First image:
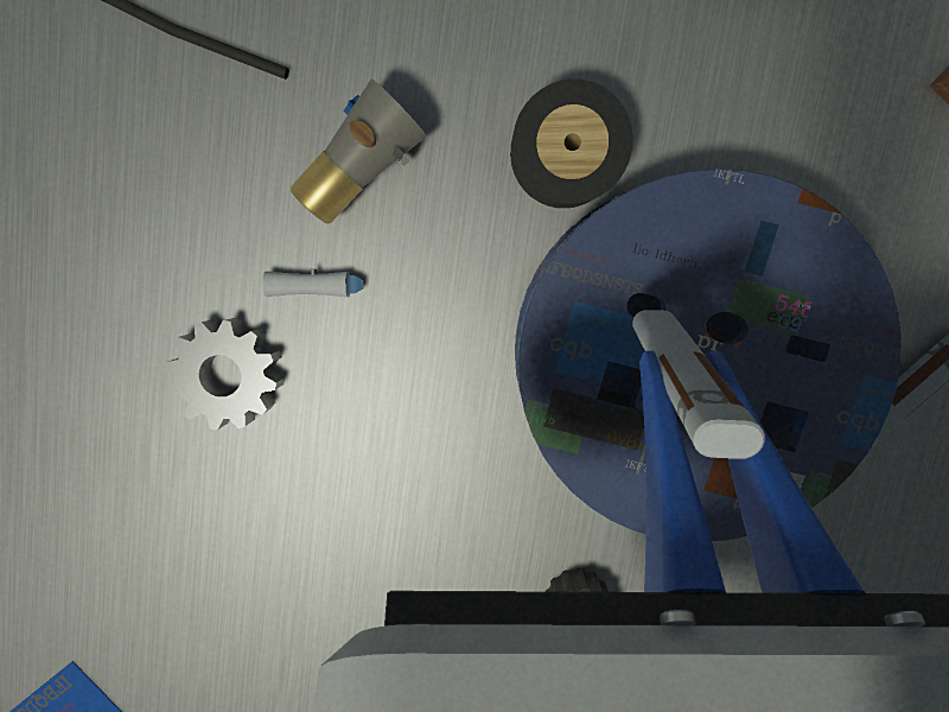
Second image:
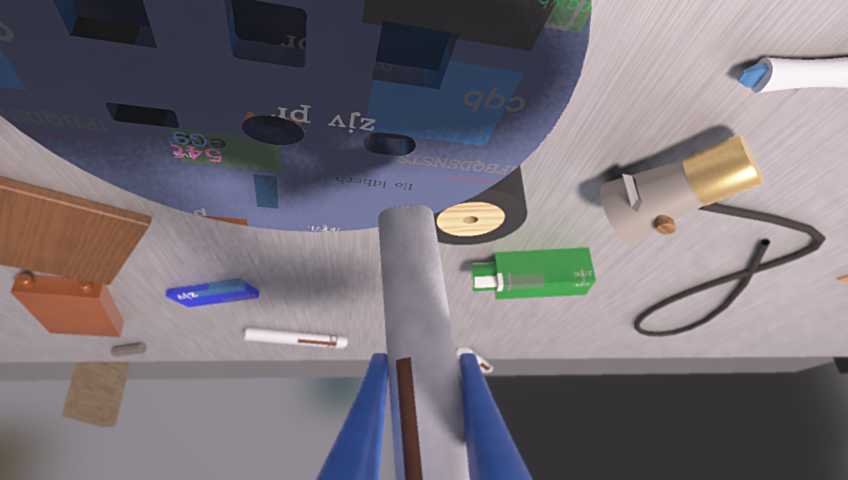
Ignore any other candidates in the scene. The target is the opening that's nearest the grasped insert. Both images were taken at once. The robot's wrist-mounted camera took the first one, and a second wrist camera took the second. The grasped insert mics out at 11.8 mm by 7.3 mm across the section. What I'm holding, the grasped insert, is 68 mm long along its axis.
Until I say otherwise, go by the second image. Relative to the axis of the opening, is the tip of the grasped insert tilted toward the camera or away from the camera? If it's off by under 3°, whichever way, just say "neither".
Away
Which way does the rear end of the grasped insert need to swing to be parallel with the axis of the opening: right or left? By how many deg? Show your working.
Tip at (405, 215)
50 mm back along its center line: (434, 467)
If it were straight, that would be at (411, 477)
The difference has a component of 20.6 px right
At about 6.36 px/mm, that's 20.6 / 6.36 = 3.2 mm
Its rear end leans asin(3.2 / 50) = 4° that way, so its tip points left
=> 4° left
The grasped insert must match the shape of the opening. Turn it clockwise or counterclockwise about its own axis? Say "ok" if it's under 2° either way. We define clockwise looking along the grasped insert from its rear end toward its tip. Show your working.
Across its tip, its midline runs from (380, 218) to (430, 213)
Matched to the opening, that would run from (380, 214) to (429, 217)
So it's rolled about 13° counterclockwise
=> Clockwise
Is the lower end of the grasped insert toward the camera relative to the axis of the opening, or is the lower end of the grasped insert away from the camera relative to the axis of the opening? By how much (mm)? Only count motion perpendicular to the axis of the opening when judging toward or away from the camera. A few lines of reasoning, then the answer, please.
The second image: tip at (405, 215), opening at (389, 144)
The first image: tip at (653, 322), opening at (646, 307)
Let g be the gap along the axis, d the offset away from the second image's camera, and s the offset to the right in the second image
s ≈ 3.3 mm
In the second image it looks 14.8 mm out along the axis: 0.78 g + 0.62 d - 0.01 s = 14.8
In the first image it looks 3.3 mm across the axis (down is positive): -0.97 d + 0.25 s = 3.3
Solving: g = 21.0 mm, d = -2.6 mm
=> 2.6 mm toward
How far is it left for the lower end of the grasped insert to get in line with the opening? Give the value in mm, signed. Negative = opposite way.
3.3
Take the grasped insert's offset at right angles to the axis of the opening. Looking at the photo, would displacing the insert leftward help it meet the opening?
Yes
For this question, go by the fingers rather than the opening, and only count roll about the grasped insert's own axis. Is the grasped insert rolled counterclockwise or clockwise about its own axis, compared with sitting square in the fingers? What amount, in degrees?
1° counterclockwise
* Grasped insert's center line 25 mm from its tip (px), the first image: (673, 353)
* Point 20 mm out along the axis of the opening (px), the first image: (665, 313)
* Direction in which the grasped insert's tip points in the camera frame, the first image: [0.10, -0.33, 0.94]
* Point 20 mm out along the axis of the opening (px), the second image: (390, 218)
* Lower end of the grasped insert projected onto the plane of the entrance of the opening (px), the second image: (403, 137)
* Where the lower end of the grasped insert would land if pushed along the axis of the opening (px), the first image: (635, 315)
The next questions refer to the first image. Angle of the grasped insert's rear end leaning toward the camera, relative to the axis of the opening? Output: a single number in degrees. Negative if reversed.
1
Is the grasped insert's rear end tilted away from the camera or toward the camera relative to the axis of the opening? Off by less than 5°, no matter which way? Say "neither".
neither
